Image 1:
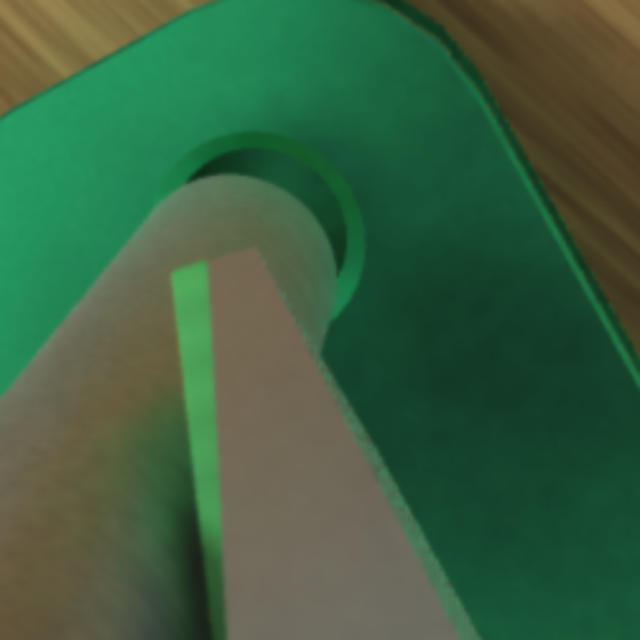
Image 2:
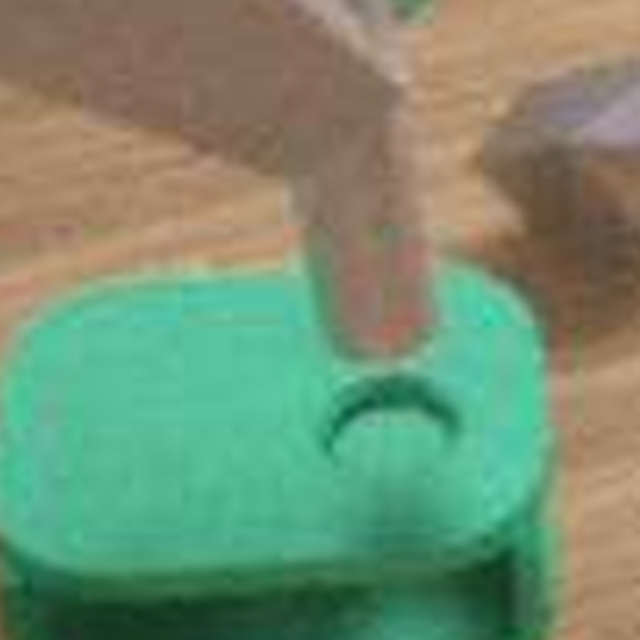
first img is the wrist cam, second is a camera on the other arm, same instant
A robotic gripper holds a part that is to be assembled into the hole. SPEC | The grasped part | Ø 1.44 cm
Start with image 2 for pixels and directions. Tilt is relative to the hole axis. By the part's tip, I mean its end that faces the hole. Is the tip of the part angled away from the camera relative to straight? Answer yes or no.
no
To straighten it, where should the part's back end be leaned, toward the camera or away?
It should be leaned toward the camera.
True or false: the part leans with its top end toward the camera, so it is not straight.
False
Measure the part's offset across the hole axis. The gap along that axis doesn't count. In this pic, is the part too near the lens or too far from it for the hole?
Too near
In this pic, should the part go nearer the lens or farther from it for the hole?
Farther
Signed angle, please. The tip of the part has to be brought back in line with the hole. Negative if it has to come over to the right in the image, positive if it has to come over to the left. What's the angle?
4°
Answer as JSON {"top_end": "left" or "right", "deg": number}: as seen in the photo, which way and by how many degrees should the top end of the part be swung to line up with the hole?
{"top_end": "right", "deg": 4}
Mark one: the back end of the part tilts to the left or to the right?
left
